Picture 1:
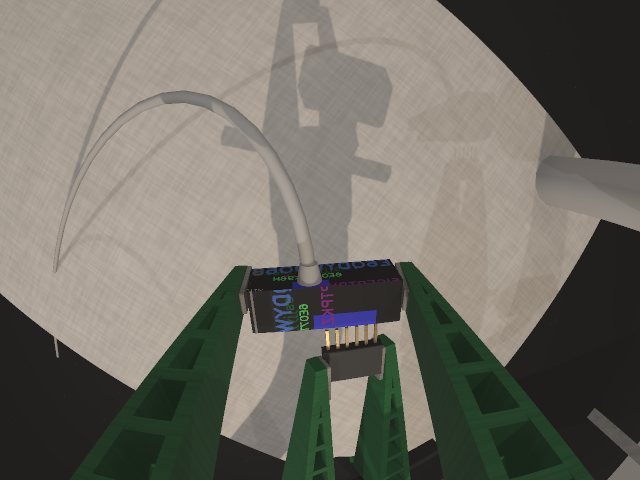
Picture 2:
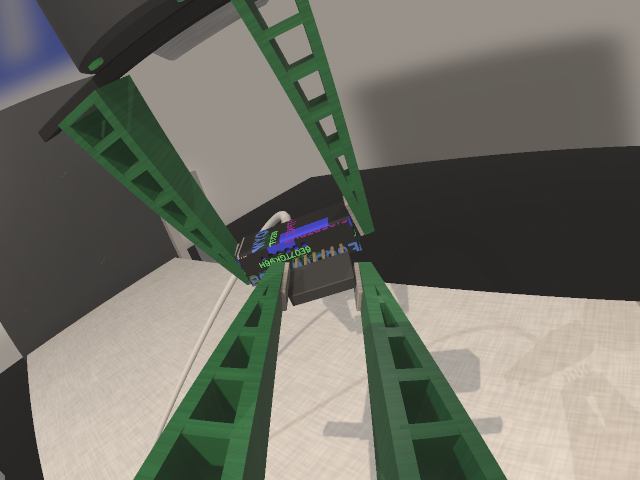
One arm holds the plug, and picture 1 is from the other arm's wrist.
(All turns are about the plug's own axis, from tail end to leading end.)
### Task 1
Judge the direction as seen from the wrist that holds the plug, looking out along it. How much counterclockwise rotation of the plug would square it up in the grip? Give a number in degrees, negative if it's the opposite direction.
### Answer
-18.9
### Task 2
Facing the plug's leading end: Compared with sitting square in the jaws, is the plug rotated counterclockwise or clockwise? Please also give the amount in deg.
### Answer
Clockwise, 18.9°
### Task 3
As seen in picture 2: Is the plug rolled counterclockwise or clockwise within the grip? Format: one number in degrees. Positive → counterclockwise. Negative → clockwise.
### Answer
18.9
